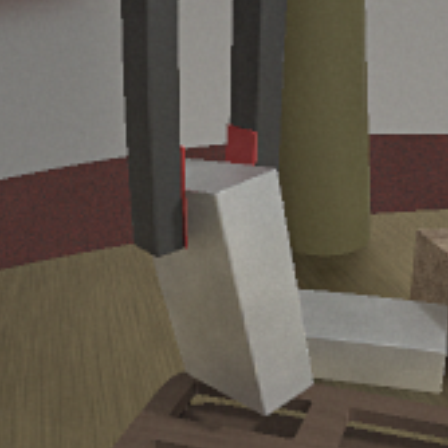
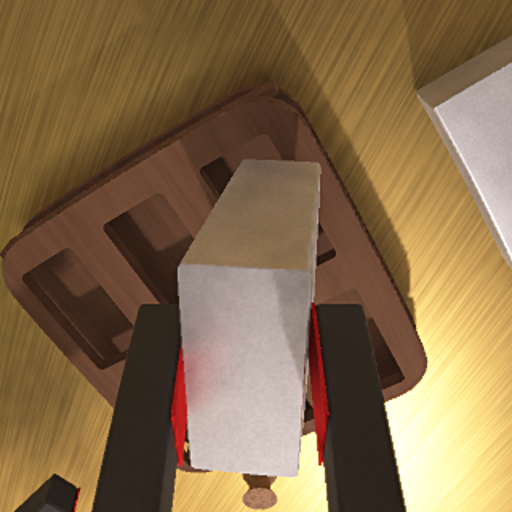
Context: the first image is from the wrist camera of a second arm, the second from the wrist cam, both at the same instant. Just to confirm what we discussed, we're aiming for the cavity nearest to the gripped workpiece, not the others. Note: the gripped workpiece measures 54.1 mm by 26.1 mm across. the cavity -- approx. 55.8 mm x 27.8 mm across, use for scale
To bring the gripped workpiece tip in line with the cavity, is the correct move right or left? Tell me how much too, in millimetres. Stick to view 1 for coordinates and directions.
left, 3.2 mm
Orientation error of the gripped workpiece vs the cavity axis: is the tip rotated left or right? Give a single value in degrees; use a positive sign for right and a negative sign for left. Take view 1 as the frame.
9
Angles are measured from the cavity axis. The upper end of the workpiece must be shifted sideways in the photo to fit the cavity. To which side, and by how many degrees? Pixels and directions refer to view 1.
Right, 9°
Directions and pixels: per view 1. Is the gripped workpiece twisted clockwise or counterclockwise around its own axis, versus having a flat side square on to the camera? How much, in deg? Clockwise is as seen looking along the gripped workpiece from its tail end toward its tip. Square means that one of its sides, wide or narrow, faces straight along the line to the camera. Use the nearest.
counterclockwise, 32°
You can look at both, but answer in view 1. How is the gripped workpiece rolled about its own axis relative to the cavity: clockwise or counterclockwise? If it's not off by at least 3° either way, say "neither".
clockwise
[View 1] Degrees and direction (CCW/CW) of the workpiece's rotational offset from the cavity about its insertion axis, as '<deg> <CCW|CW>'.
30 CW
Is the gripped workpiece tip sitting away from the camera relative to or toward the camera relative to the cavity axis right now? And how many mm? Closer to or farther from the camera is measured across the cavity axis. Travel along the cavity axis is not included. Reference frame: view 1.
away, 0.2 mm
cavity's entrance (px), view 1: (240, 408)
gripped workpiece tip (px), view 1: (246, 377)
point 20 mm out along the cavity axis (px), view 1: (238, 368)
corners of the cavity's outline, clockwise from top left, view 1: (194, 381), (313, 400), (294, 439), (167, 416)
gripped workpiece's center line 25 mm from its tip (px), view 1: (234, 324)
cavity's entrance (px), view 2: (270, 213)
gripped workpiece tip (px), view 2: (279, 237)
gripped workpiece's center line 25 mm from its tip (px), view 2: (271, 266)
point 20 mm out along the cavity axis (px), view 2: (271, 238)
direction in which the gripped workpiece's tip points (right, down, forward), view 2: [0.12, -0.46, 0.88]
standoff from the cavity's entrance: 15.2 mm
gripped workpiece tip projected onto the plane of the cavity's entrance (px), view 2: (277, 218)
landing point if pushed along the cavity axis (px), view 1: (248, 407)
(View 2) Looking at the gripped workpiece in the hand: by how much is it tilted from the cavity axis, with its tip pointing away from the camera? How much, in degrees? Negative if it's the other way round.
6
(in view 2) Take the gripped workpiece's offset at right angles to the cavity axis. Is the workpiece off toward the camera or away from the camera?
away from the camera
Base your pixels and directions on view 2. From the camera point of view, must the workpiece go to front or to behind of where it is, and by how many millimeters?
To front, 2.0 mm
